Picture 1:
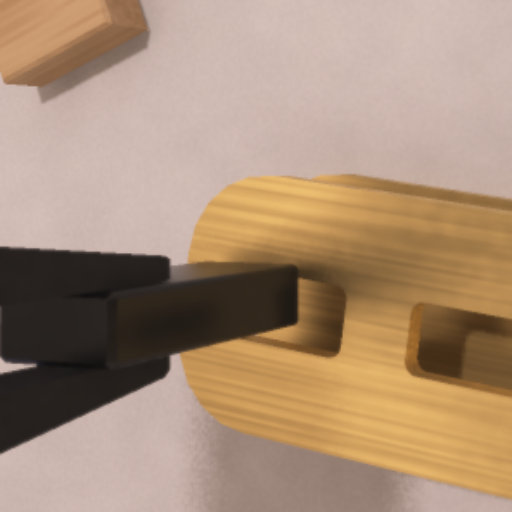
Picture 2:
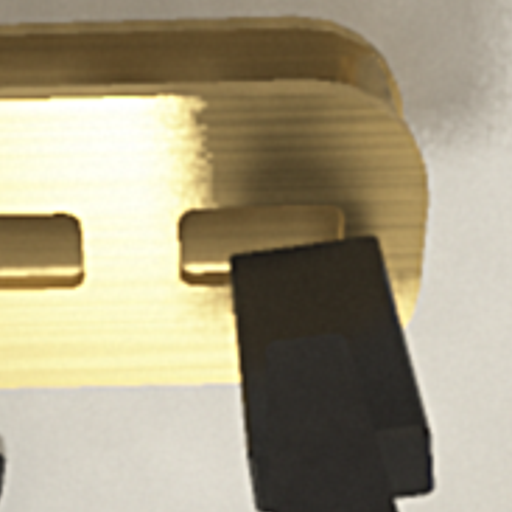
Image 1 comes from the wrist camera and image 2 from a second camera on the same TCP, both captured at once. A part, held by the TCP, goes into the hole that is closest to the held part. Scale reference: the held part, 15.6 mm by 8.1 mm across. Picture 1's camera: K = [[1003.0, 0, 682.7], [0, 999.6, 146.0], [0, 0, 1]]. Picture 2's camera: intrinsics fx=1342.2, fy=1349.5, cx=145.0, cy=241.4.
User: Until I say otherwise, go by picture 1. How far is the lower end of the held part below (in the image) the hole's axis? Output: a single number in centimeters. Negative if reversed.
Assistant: -0.36
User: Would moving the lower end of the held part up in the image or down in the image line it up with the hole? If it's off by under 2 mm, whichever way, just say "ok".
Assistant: Down
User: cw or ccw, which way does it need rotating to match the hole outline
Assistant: cw
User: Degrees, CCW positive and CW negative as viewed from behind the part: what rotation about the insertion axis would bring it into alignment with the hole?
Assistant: -8°
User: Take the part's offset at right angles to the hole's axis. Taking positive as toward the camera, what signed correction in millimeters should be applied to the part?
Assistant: +3.7 mm
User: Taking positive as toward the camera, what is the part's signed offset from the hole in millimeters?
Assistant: -3.7 mm
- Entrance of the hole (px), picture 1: [288, 312]
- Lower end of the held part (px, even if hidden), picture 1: [251, 292]
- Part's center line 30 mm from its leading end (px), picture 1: [55, 328]
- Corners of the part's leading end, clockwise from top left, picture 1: [207, 265], [297, 268], [297, 319], [207, 315]
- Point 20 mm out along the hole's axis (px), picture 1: [175, 337]
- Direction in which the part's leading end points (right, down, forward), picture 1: [0.27, 0.01, 0.96]
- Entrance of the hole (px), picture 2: [259, 246]
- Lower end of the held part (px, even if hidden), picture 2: [305, 273]
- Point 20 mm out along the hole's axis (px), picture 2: [275, 366]
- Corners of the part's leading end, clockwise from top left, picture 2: [233, 255], [372, 236], [376, 290], [241, 308]
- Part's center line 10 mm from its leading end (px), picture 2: [316, 331]
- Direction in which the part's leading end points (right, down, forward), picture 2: [0.00, -0.55, 0.84]
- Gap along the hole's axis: 0.18 cm
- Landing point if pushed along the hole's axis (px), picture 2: [304, 263]
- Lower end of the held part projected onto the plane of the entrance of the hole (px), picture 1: [261, 290]
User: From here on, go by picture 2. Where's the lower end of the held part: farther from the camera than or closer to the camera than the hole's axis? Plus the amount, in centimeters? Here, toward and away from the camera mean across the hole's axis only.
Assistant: Farther, 0.29 cm
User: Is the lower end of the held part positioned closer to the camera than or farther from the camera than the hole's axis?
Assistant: Farther
